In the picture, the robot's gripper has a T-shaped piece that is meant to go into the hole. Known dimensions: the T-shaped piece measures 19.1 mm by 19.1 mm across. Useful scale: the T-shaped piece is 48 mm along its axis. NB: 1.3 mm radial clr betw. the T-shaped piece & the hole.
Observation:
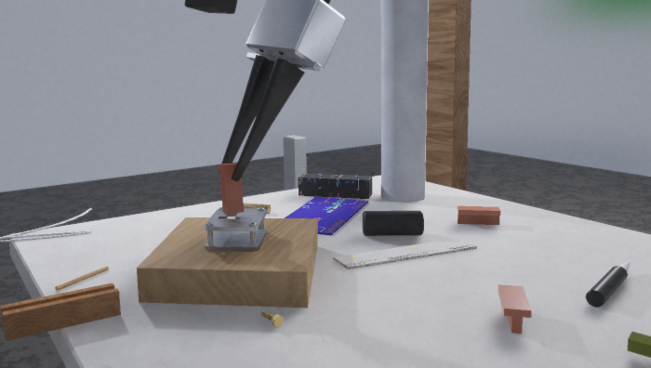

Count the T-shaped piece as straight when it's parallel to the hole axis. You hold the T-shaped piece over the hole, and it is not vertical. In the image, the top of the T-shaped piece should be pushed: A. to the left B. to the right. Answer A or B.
B
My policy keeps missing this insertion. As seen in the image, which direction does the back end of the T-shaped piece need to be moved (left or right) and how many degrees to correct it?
Right, 2 degrees
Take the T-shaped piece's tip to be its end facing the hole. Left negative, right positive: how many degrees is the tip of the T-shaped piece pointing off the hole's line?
2°
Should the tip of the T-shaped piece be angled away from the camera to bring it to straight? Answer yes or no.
yes
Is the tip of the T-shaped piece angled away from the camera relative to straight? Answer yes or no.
no
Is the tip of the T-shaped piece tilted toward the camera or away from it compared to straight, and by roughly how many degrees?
Toward the camera, 7°
